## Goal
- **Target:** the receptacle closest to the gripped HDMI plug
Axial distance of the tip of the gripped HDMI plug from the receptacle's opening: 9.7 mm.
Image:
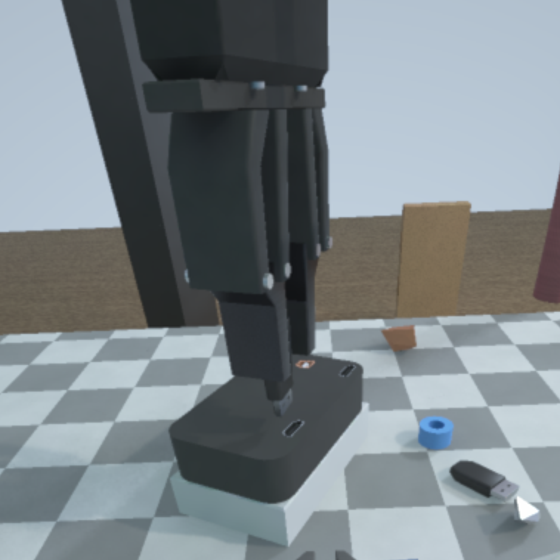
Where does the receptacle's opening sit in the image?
(292, 428)

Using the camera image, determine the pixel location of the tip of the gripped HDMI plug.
(282, 408)

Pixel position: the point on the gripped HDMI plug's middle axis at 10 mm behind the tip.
(280, 389)

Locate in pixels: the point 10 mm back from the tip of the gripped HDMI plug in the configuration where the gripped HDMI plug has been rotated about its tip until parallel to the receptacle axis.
(280, 388)

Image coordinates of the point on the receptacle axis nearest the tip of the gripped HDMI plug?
(291, 410)

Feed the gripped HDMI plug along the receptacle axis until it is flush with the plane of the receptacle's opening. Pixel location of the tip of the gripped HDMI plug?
(284, 426)

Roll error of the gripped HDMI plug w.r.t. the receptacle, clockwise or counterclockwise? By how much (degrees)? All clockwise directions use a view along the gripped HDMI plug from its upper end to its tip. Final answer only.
6° counterclockwise

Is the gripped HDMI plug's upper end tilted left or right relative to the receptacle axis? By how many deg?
2° left

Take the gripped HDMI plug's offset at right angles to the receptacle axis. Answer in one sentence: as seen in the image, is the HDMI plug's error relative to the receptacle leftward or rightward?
Its error is leftward.

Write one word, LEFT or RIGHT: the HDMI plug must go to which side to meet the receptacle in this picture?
RIGHT

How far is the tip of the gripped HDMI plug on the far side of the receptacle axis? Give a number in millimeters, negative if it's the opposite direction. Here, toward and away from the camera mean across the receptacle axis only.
+2

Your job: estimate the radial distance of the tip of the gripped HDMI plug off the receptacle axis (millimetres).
4
